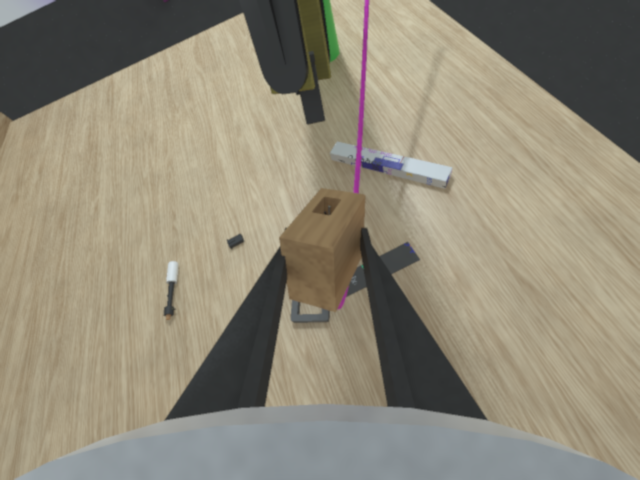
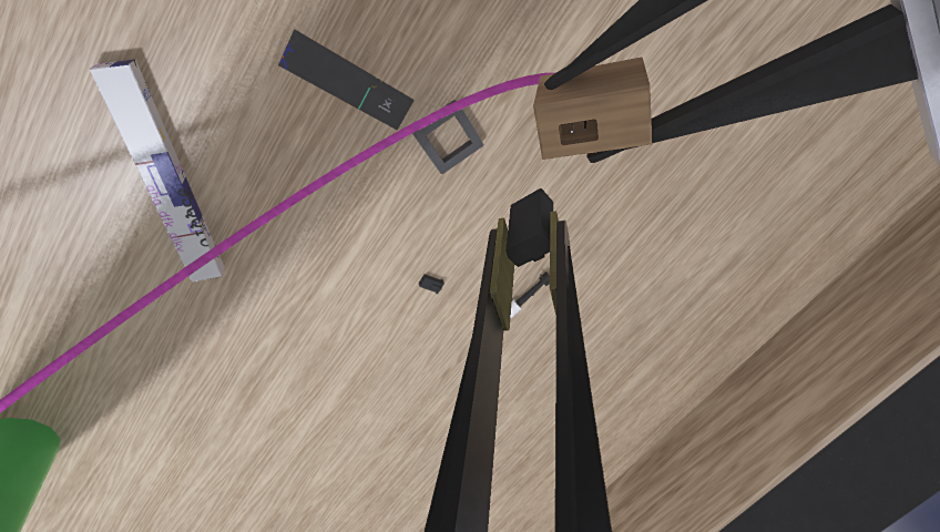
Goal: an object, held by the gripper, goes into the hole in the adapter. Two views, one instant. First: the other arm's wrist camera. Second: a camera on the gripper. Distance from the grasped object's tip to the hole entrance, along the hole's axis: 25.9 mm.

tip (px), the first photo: (315, 119)
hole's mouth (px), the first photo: (326, 205)
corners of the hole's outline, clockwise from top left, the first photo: (323, 196), (341, 199), (330, 215), (311, 212)
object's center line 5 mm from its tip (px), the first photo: (312, 104)
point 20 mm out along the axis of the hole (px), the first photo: (324, 152)
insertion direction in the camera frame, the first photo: [0.04, 0.80, 0.60]
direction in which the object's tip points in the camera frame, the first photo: [0.19, 0.80, 0.57]
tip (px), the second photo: (531, 203)
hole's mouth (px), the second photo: (578, 132)
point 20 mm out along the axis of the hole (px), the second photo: (577, 160)
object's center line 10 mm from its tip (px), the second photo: (530, 225)
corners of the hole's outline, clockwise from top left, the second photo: (558, 124), (596, 118), (598, 140), (561, 145)
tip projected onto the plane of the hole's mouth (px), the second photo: (538, 163)
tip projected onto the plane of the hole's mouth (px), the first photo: (319, 185)

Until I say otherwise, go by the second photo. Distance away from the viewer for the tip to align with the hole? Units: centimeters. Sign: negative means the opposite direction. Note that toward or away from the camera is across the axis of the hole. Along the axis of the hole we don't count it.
-1.20

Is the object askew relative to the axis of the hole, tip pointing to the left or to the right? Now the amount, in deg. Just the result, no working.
3.9 degrees left

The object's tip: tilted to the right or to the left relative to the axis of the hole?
left

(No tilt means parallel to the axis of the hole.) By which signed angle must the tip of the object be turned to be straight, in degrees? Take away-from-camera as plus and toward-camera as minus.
+7.6°

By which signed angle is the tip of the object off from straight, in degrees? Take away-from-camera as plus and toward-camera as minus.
-7.6°

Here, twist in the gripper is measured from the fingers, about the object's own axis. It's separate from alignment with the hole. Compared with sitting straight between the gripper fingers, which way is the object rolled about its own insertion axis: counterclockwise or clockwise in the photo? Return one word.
counterclockwise

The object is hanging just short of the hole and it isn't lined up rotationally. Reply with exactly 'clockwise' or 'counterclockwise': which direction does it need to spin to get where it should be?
clockwise

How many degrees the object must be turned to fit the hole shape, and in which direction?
25.5° clockwise

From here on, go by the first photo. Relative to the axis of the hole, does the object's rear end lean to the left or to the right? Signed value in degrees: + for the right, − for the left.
-8.4
